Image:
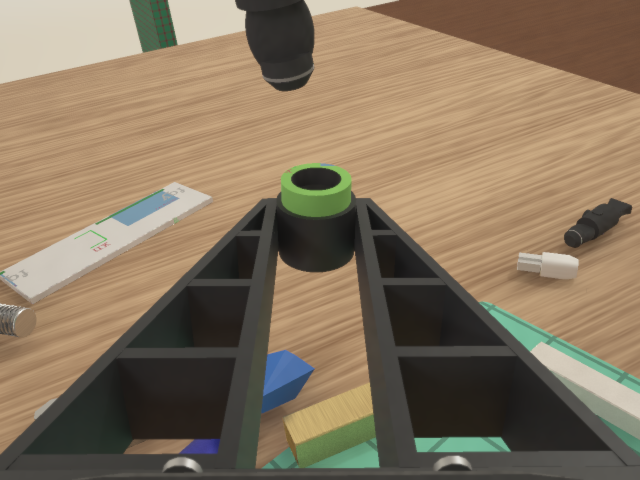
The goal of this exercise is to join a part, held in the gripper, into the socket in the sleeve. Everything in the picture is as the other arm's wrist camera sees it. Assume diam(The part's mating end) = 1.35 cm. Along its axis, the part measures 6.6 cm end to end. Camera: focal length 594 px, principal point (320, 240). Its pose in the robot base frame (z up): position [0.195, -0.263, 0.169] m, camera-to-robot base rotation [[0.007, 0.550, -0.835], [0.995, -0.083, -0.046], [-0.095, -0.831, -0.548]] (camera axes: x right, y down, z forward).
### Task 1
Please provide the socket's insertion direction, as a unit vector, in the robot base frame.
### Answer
[0.00, -0.09, -1.00]

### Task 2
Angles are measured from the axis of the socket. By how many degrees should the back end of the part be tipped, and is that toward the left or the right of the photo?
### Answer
10°, toward the right.

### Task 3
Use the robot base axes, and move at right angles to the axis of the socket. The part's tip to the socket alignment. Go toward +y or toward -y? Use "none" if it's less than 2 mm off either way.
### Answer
+y

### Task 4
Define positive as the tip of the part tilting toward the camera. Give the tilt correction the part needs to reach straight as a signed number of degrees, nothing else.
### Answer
5

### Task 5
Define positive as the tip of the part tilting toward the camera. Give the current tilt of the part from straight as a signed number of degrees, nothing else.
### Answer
-5

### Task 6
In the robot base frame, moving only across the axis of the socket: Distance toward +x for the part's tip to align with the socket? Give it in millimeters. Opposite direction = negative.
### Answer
+4.3

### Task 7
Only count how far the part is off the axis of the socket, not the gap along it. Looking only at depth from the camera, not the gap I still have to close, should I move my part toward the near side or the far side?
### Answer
Toward the near side.

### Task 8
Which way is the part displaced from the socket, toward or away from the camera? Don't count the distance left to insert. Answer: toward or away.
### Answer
away

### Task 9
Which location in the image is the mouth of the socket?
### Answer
(316, 178)

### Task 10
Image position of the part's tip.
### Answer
(291, 83)

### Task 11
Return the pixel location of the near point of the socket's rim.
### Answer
(316, 190)

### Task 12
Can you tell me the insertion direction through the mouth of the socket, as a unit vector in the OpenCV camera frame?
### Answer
[0.00, 0.84, 0.55]

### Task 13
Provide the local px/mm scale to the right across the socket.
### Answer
3.6

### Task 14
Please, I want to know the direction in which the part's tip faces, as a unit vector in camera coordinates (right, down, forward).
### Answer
[0.17, 0.78, 0.61]

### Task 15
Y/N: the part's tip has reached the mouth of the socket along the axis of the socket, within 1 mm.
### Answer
No

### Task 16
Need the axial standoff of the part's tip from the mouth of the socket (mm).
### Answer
25.4

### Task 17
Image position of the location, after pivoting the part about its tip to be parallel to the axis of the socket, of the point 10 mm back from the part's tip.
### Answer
(290, 44)

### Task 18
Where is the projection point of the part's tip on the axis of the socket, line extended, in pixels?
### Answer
(315, 89)

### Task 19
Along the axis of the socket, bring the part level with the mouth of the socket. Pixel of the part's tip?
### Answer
(293, 171)

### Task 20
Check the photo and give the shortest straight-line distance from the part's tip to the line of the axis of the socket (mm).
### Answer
7.7
